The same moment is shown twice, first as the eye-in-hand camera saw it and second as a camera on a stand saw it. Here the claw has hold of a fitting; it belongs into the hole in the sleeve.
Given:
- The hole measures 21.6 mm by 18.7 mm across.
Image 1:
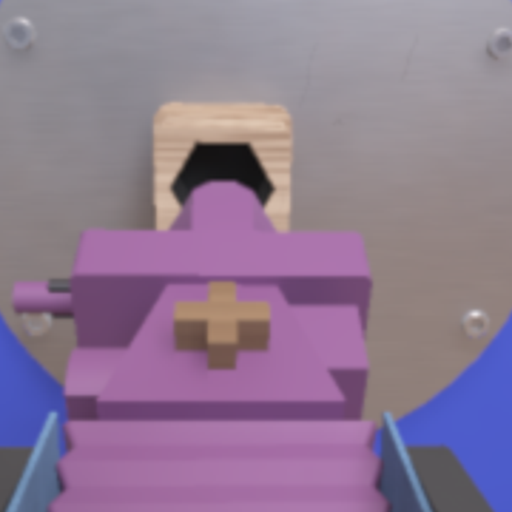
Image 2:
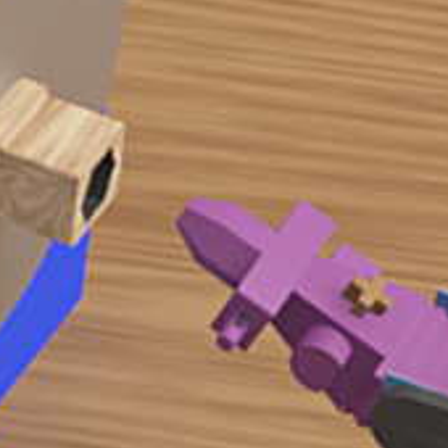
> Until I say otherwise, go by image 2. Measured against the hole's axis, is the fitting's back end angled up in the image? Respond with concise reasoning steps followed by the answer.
Tip at [183, 210]
50 mm back along its center line: [344, 326]
If it were straight, that would be at [367, 279]
The difference has a component of 52.0 px down in the image
At about 4.02 px/mm, that's 52.0 / 4.02 = 12.9 mm
Its back end leans asin(12.9 / 50) = 15° that way, so its tip points up in the image
=> no
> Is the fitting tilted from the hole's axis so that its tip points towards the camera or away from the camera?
towards
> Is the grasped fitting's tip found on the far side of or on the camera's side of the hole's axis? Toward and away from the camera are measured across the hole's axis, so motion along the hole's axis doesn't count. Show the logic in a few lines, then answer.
Tip at [183, 210], hole at [98, 185]
Gap along the axis ≈ 23.9 mm
Pushed straight in, it lands at [99, 178]
Its miss has a component of 1.7 px towards the camera
Scale that way ≈ 1.12 px/mm
Offset = 1.7 / 1.12 = 1.5 mm
=> camera's side
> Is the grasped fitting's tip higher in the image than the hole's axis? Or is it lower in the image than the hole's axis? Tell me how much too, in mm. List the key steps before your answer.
Tip at [183, 210], hole at [98, 185]
Gap along the axis ≈ 23.9 mm
Pushed straight in, it lands at [99, 178]
Its miss has a component of 7.2 px up in the image
Scale that way ≈ 3.9 px/mm
Offset = 7.2 / 3.9 = 1.8 mm
=> 1.8 mm higher
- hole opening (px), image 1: [222, 188]
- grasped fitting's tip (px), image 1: [222, 200]
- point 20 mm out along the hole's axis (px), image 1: [222, 209]
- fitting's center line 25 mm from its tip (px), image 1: [222, 286]
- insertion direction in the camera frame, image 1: [-0.05, -0.29, 0.95]
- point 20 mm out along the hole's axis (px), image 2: [168, 212]
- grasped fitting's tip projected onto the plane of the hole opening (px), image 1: [222, 176]
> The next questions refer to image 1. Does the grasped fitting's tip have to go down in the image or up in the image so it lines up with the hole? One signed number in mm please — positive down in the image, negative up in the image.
2.4
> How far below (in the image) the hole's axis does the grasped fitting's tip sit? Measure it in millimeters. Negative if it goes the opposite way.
-2.4
